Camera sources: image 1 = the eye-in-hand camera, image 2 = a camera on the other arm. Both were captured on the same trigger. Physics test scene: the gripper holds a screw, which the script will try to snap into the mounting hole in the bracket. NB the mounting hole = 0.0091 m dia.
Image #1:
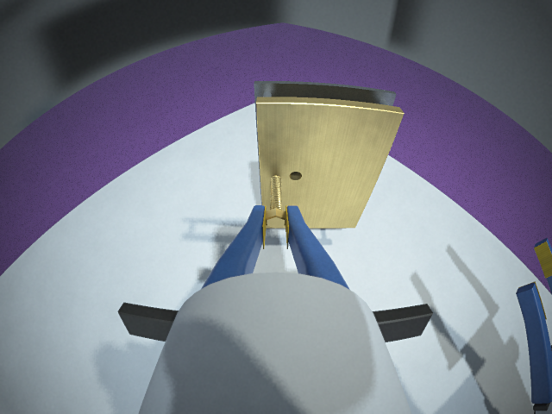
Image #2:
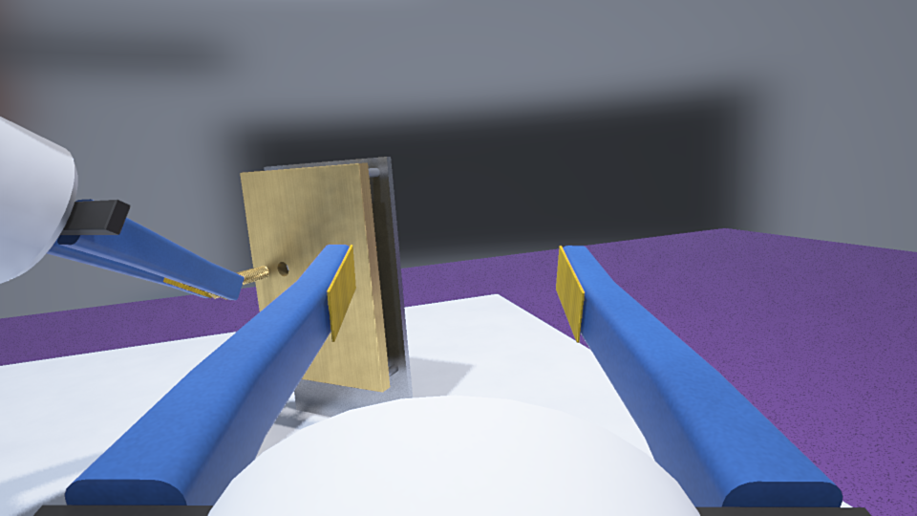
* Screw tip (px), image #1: [276, 179]
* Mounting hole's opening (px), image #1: [295, 176]
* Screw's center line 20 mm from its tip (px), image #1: [275, 200]
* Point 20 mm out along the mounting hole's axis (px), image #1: [297, 197]
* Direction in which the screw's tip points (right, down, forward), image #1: [0.00, -0.80, 0.60]
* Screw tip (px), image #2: [264, 271]
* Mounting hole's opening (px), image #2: [283, 269]
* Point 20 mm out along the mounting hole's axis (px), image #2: [257, 276]
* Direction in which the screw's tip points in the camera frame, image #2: [0.46, -0.19, 0.87]
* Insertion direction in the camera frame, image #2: [0.46, -0.19, 0.87]
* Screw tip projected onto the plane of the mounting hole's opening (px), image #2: [266, 271]
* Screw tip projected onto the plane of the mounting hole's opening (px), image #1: [276, 177]

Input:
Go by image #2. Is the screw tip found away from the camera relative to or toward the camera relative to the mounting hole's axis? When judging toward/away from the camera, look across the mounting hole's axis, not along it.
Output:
Away

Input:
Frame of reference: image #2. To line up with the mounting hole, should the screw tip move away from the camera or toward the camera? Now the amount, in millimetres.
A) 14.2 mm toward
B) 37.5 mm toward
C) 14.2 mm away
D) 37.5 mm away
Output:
A

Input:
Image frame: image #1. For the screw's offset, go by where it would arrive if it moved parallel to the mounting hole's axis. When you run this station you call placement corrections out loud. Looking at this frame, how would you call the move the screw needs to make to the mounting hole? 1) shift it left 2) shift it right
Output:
2

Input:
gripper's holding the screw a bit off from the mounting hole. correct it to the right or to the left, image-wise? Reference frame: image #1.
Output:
to the right

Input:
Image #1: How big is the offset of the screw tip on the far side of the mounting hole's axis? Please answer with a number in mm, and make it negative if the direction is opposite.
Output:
+1.0

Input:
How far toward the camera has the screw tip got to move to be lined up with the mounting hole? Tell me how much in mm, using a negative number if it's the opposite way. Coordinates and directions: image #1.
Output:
+1.0
